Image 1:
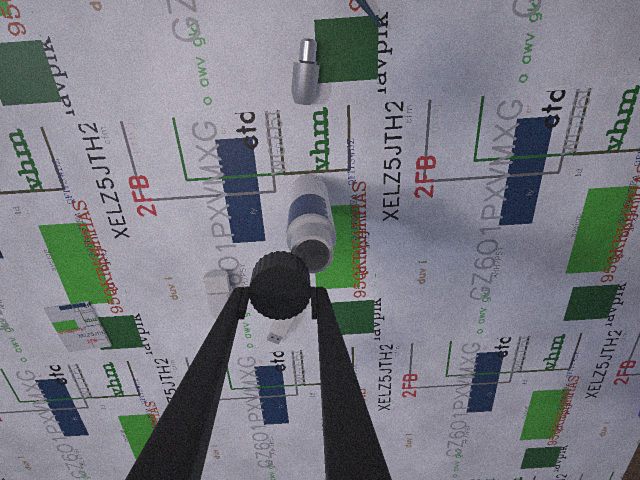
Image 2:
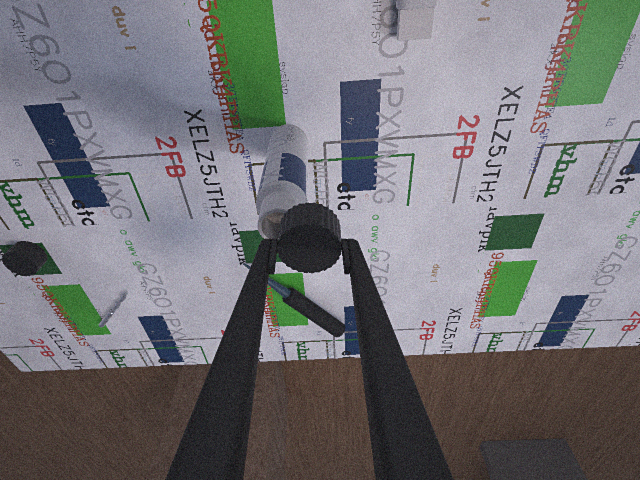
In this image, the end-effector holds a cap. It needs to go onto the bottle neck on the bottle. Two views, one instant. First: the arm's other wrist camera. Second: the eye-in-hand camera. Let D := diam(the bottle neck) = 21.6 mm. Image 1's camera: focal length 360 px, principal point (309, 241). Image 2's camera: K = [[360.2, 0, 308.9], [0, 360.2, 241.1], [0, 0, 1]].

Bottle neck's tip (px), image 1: (312, 255)
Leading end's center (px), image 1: (281, 276)
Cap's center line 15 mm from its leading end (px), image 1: (279, 293)
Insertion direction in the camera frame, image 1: [-0.02, -0.43, 0.90]
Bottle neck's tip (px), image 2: (279, 227)
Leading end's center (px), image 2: (310, 227)
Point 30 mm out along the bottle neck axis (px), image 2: (274, 267)
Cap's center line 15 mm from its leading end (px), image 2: (309, 248)
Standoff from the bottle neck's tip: 9.7 mm
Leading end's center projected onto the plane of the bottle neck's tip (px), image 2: (310, 216)
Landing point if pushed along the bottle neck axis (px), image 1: (282, 267)

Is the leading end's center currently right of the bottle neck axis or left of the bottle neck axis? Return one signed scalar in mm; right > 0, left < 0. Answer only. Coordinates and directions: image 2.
14.7

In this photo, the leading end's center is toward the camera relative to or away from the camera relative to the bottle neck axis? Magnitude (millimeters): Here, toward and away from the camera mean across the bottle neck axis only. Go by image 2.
Toward, 7.8 mm

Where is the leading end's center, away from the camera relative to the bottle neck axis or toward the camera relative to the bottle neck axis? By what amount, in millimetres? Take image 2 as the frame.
Toward, 7.8 mm
